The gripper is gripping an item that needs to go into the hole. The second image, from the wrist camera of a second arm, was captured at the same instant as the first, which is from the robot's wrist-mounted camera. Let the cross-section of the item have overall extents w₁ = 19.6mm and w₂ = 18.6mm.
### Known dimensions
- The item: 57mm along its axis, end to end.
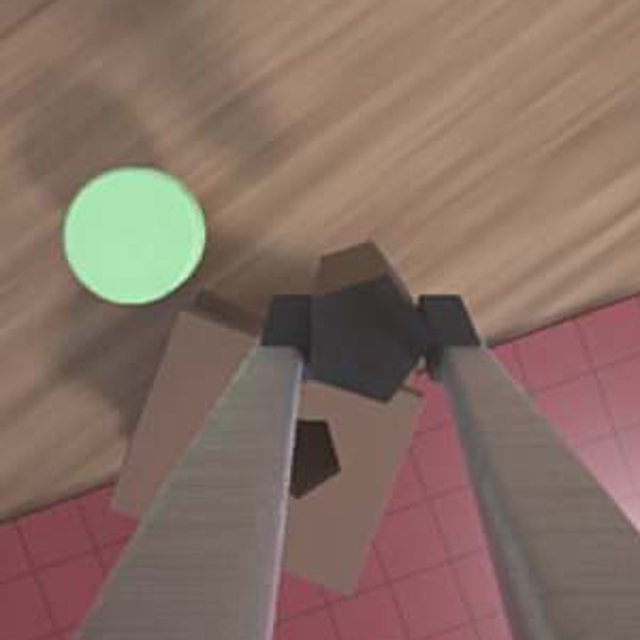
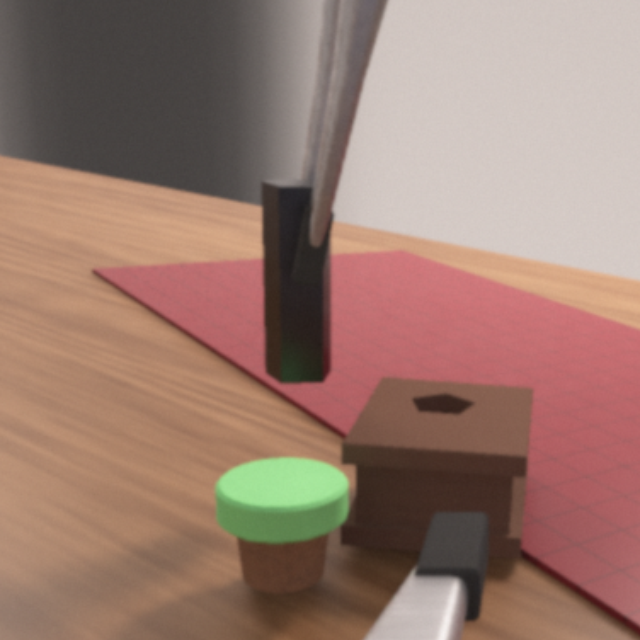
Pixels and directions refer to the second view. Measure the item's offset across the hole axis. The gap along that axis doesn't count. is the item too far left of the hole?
yes

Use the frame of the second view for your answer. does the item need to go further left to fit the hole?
no

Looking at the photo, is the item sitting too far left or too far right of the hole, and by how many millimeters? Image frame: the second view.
Too far left, 42.8 mm
